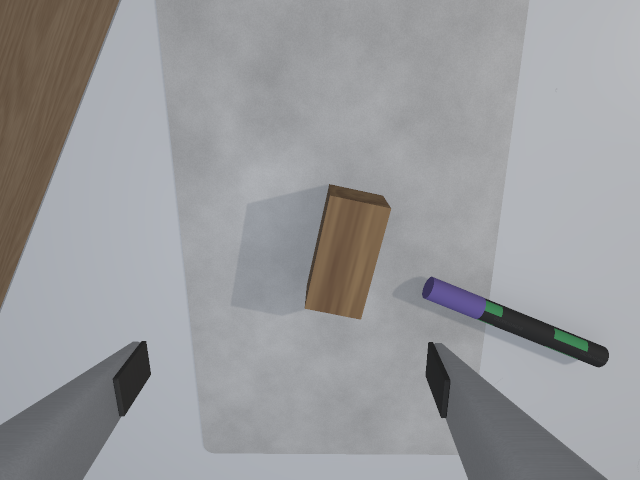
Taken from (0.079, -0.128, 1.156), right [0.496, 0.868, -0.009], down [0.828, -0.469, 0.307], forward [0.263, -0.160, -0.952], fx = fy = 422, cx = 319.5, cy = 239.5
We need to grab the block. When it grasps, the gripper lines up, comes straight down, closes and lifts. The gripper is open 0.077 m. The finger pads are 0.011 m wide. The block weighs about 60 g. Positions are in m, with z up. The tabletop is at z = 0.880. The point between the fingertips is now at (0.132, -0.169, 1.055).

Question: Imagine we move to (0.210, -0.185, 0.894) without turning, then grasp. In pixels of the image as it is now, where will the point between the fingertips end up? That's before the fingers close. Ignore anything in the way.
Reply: (345, 318)

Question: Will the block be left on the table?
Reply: Yes

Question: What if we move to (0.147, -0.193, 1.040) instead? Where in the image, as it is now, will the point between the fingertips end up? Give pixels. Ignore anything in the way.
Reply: (253, 397)

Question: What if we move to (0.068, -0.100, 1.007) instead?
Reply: (382, 27)
